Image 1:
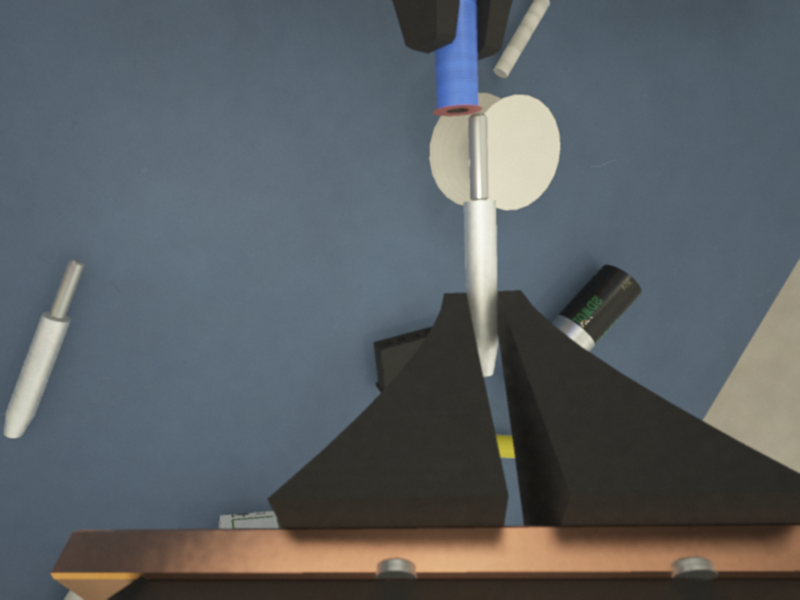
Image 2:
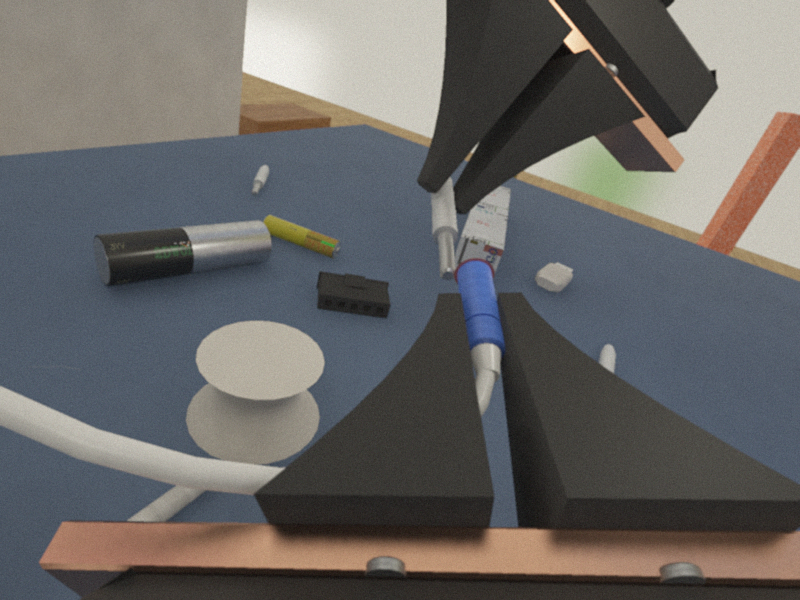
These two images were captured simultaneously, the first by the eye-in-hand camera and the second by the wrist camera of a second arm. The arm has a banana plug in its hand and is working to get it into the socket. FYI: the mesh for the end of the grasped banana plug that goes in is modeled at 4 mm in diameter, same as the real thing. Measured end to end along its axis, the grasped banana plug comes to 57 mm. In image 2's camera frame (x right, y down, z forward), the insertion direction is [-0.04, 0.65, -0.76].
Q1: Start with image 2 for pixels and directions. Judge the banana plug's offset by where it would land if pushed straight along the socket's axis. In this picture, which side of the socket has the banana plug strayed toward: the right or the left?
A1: It has strayed toward the left.
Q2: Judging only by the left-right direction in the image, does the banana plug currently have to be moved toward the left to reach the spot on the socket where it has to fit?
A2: No
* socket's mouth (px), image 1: (457, 110)
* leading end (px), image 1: (477, 114)
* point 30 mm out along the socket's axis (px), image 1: (461, 257)
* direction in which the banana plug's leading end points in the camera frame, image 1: [-0.05, -0.98, -0.17]
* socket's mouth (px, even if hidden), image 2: (474, 274)
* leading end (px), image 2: (447, 275)
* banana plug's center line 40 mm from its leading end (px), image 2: (442, 198)
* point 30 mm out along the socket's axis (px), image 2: (465, 213)
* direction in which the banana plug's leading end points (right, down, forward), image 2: [-0.04, 0.65, -0.76]
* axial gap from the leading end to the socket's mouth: 0 mm
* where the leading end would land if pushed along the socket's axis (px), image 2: (447, 276)
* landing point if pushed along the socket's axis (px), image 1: (477, 114)
